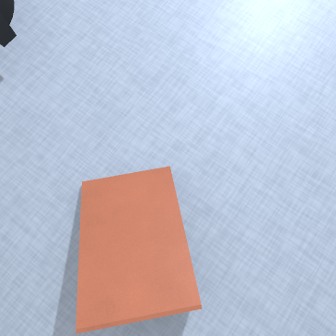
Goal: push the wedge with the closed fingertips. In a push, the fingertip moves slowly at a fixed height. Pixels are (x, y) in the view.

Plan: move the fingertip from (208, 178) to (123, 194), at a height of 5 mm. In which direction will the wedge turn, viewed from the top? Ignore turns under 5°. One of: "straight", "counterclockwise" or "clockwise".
counterclockwise
